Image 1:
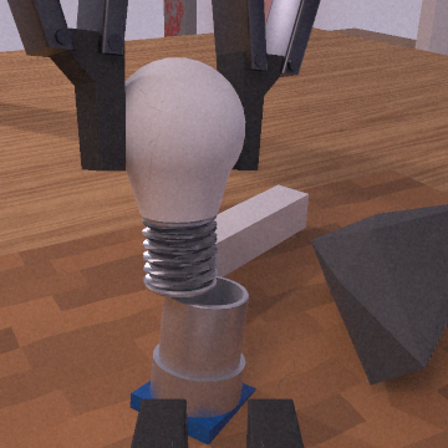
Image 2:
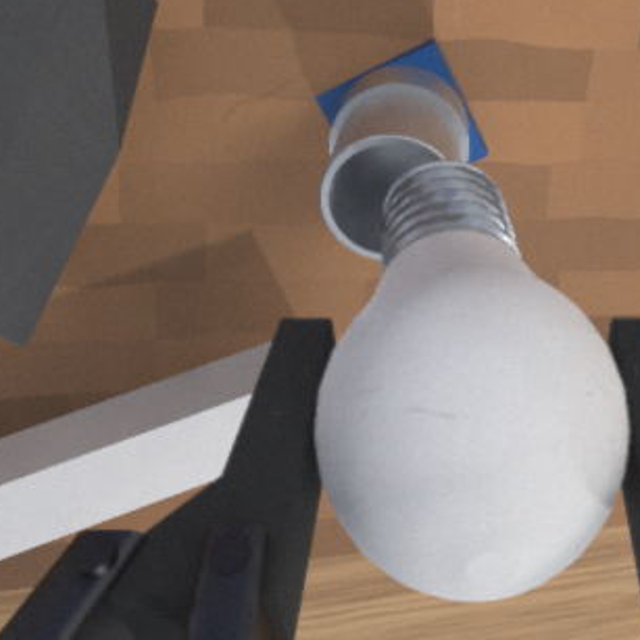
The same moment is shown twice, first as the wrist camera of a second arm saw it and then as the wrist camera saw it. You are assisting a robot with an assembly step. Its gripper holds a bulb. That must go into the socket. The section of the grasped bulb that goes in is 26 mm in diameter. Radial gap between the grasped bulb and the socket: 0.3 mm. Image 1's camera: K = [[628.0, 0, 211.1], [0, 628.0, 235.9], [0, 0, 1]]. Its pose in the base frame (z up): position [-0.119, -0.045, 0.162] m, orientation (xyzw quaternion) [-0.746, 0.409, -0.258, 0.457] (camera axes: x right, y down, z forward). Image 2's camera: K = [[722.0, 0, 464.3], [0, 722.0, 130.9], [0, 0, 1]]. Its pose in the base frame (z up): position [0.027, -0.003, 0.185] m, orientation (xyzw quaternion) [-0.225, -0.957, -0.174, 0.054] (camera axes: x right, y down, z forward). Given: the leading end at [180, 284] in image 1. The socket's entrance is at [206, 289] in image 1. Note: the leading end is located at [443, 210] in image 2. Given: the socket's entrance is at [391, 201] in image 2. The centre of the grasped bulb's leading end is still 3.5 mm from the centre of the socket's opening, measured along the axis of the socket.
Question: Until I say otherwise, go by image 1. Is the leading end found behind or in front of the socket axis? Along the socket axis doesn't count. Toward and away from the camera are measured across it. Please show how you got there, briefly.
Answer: Image 1: leading end at [180, 284], socket at [206, 289]
Image 2: leading end at [443, 210], socket at [391, 201]
Let g be the gap along the axis, d the offset away from image 1's camera, and s the offset to the right in image 1
s ≈ -9.3 mm
In image 1 it looks 0.8 mm out along the axis: 0.92 g + 0.39 d + 0.01 s = 0.8
In image 2 it looks 0.2 mm out along the axis: 0.48 g + 0.8 d - 0.37 s = 0.2
Solving: g = 3.6 mm, d = -6.2 mm
=> in front
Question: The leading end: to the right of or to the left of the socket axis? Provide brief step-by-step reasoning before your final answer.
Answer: Leading end at [180, 284], socket at [206, 289]
Gap along the axis ≈ 3.5 mm
Pushed straight in, it lands at [180, 293]
Its miss has a component of 26.3 px to the left
Scale that way ≈ 2.84 px/mm
Offset = 26.3 / 2.84 = 9.3 mm
=> left
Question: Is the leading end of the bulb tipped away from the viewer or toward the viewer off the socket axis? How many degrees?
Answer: 1° toward
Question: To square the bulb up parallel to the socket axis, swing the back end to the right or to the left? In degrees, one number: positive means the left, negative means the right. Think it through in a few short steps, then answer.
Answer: Leading end at [180, 284]
50 mm back along its center line: [178, 140]
If it were straight, that would be at [195, 141]
The difference has a component of 17.2 px to the left
At about 3.1 px/mm, that's 17.2 / 3.1 = 5.5 mm
Its back end leans asin(5.5 / 50) = 6° that way, so its leading end points to the right
=> -6
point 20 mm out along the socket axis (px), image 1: [212, 236]
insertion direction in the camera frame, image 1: [-0.11, 0.95, 0.31]
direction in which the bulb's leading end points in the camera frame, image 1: [0.00, 0.96, 0.29]
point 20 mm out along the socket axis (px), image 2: [382, 252]
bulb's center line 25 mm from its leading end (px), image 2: [453, 287]
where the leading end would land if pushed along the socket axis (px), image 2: [443, 202]
